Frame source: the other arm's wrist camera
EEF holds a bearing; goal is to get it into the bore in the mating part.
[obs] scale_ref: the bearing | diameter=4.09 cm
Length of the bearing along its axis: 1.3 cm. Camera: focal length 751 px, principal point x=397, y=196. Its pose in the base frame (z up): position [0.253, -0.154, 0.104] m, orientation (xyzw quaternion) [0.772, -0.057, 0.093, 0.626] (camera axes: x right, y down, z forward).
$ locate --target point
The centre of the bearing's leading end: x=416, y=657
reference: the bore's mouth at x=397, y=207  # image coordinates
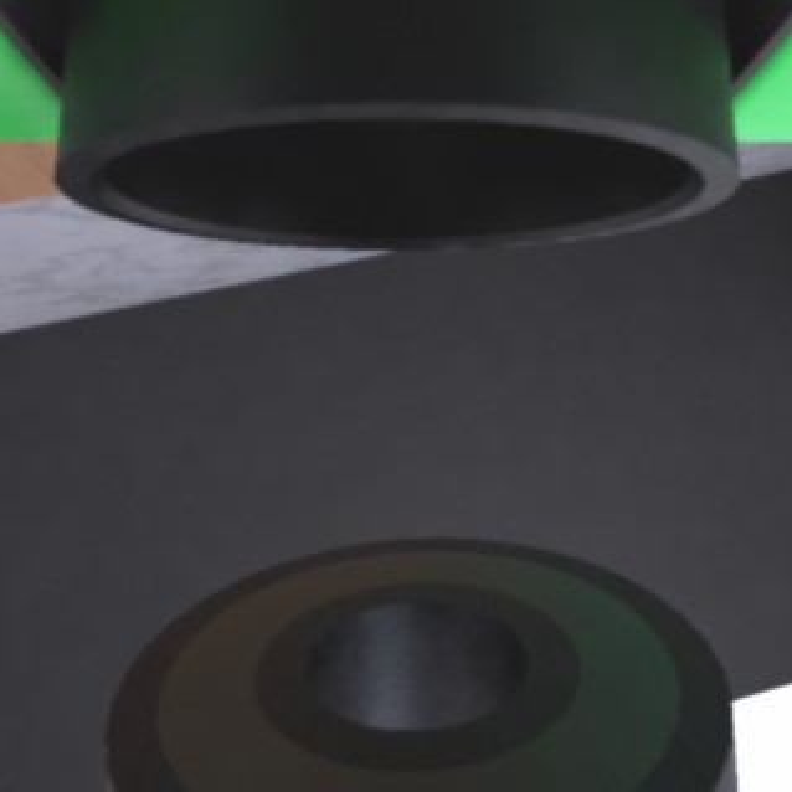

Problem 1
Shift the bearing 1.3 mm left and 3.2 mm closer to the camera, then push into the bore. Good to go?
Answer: No. Swing the bearing's tail end 2.9° left and 9.5° closer to the camera, pivoting on its leading end. Then make that move, and guide it straight in.

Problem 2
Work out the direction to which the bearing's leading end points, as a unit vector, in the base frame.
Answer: [0.16, 0.16, -0.97]

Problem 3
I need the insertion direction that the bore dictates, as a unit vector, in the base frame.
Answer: [0.21, 0.00, -0.98]

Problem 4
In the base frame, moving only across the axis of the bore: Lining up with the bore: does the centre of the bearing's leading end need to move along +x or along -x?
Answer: -x
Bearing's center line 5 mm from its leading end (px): x=420, y=730
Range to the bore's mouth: 5.6 cm
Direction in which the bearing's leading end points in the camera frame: [-0.05, -1.00, 0.05]
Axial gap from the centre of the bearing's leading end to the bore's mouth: 31.6 mm
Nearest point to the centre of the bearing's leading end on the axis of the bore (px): x=397, y=676
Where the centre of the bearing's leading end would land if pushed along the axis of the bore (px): x=414, y=215
